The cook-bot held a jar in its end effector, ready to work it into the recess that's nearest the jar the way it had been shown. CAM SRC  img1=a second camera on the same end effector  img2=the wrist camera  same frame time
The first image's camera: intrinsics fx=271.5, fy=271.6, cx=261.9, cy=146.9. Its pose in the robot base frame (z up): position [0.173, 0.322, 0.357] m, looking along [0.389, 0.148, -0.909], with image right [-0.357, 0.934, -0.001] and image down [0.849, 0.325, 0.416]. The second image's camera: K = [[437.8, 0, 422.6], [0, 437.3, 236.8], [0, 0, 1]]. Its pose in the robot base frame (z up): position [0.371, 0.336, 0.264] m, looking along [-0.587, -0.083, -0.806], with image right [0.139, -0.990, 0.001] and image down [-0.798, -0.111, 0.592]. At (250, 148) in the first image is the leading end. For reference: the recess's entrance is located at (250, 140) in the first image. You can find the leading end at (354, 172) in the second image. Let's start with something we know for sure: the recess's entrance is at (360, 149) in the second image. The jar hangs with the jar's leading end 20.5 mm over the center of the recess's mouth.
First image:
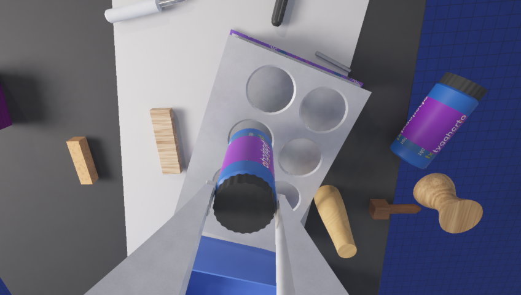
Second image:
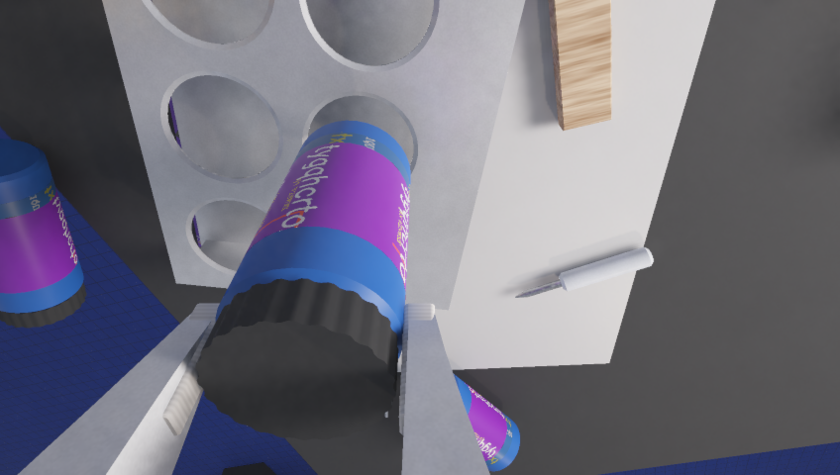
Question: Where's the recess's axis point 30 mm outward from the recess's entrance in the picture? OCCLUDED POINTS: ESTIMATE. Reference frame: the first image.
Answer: (249, 152)
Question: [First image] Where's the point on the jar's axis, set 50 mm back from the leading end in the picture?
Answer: (247, 173)
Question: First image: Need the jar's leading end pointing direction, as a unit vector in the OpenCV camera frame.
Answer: [0.00, -0.42, 0.91]
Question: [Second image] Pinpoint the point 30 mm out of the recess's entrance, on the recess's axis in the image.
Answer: (351, 182)
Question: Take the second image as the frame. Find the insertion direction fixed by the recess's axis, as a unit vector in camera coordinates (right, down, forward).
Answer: [0.00, -0.59, 0.81]
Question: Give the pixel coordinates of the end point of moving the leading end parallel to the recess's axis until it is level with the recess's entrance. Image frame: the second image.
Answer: (360, 150)
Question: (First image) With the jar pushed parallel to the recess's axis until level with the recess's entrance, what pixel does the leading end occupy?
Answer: (251, 140)
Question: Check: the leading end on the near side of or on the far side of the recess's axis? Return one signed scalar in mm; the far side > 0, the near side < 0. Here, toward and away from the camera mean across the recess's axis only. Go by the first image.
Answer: -0.6
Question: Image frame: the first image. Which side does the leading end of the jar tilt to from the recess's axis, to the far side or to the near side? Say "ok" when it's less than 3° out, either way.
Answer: ok
